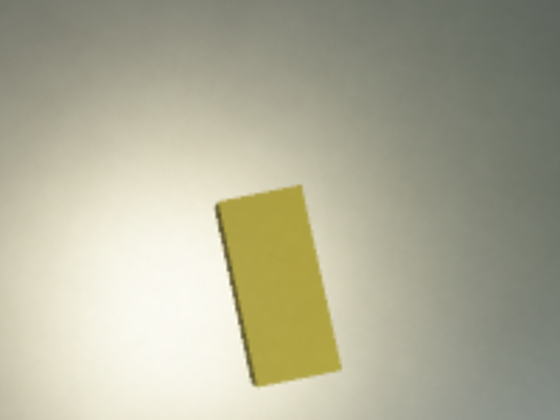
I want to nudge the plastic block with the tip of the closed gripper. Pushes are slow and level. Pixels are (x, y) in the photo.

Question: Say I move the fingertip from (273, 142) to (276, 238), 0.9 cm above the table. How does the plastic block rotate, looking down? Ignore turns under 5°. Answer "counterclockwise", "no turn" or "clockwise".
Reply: no turn
